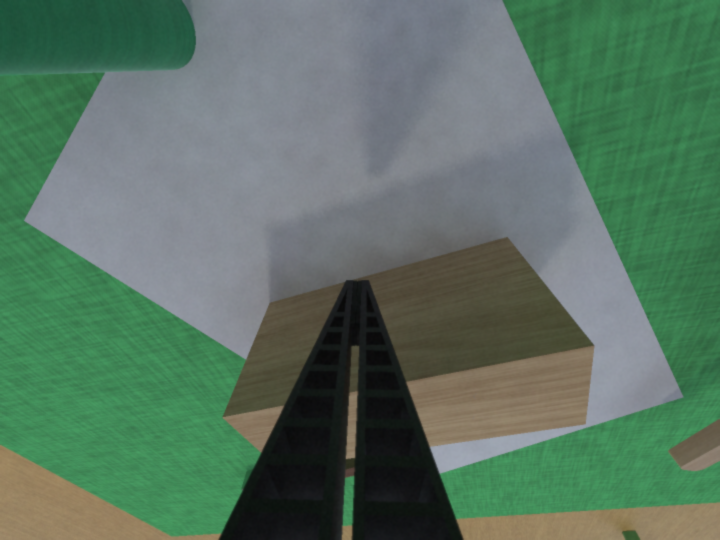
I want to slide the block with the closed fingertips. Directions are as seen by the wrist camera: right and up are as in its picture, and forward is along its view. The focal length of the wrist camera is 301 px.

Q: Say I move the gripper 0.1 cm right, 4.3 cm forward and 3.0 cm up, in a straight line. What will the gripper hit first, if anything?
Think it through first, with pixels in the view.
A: Path of the gripper's tip: [357, 290] to [360, 239]
Height above the table: 6.2 cm to 1.0 cm
Nothing is in the way.
Answer: Nothing

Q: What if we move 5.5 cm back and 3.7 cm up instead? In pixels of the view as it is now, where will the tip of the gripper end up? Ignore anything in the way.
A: [356, 183]

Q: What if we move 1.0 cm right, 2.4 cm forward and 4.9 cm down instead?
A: [375, 372]

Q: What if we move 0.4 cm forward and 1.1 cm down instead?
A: [357, 312]

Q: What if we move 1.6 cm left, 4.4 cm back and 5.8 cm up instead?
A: [310, 132]

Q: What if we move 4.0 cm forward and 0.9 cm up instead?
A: [358, 271]

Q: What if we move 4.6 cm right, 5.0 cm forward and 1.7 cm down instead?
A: [428, 311]

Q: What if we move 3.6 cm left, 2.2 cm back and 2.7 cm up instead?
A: [271, 230]

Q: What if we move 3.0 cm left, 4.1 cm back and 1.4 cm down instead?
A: [272, 338]
